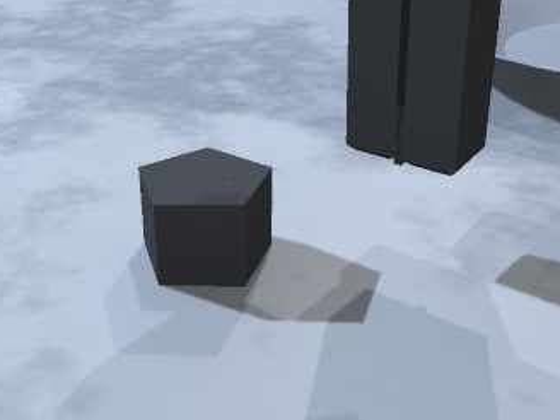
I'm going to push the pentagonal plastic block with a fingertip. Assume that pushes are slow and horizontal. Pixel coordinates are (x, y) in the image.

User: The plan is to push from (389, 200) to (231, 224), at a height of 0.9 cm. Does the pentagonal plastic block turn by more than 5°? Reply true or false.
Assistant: false
